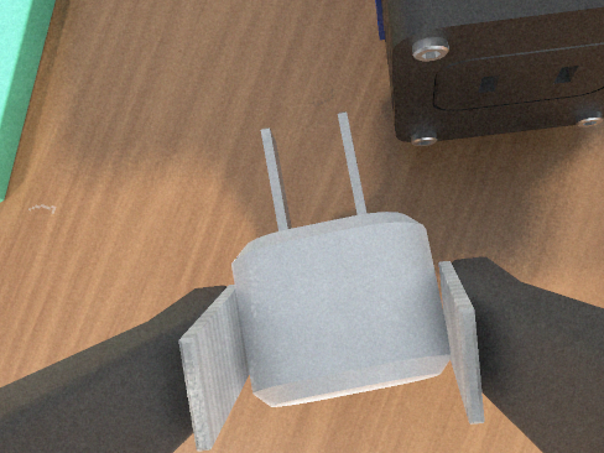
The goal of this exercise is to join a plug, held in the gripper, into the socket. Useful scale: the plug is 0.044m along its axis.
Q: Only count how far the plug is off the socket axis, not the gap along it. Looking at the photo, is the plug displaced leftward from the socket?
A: Yes

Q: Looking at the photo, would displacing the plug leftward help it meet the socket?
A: No

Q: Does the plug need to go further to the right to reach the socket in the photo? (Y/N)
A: Y

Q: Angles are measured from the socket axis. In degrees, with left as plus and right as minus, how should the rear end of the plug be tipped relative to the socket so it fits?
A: +5.3°

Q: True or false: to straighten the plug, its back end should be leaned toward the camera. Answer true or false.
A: false

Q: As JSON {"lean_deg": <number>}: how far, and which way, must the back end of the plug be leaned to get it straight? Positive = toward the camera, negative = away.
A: {"lean_deg": -3.3}

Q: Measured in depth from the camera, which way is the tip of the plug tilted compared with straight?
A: Away from the camera
